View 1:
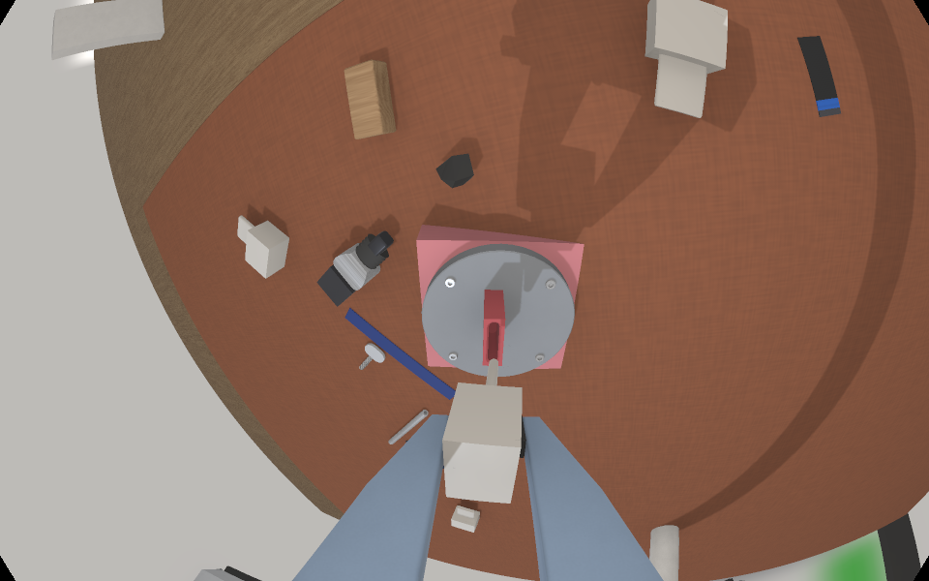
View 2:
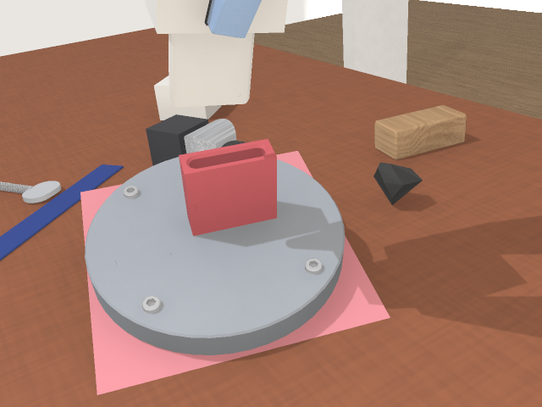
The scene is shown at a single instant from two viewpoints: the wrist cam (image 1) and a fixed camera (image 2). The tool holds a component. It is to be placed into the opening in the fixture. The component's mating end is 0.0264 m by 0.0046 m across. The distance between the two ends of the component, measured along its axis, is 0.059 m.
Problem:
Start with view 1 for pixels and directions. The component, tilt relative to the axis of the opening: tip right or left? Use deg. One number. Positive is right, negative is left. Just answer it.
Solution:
5

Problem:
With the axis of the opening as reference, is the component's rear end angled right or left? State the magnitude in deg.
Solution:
Left, 5°

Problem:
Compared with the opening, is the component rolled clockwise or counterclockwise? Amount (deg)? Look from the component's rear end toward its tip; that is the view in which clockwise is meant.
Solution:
0°

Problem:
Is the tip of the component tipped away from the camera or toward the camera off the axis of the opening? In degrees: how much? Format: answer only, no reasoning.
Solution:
Away, 8°

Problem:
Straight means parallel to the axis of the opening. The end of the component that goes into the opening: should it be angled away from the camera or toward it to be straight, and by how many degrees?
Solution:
Toward the camera, 8°

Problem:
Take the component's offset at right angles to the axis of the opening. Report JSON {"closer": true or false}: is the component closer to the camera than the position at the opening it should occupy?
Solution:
{"closer": false}

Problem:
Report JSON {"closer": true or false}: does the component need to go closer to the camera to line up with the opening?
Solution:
{"closer": true}
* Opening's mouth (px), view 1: [493, 343]
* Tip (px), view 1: [492, 379]
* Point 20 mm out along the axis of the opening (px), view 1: [493, 369]
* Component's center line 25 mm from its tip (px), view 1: [488, 413]
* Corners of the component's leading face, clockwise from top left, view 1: [489, 359], [498, 359], [495, 398], [487, 397]
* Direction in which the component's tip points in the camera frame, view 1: [0.15, -0.38, 0.91]
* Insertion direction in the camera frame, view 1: [0.06, -0.50, 0.86]
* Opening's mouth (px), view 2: [227, 155]
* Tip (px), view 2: [209, 102]
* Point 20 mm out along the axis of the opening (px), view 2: [224, 107]
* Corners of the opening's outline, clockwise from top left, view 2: [188, 158], [262, 144], [266, 153], [191, 167]
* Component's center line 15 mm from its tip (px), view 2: [211, 58]
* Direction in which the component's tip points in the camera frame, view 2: [-0.10, 0.81, 0.58]
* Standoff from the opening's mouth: 22.7 mm
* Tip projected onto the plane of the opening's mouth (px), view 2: [214, 157]
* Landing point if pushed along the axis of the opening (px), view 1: [492, 350]
